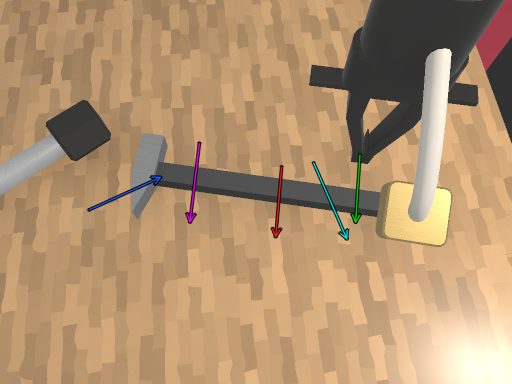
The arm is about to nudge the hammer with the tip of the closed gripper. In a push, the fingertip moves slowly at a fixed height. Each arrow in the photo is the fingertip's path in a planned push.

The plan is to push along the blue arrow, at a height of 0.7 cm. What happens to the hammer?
It slides along with almost no turn.
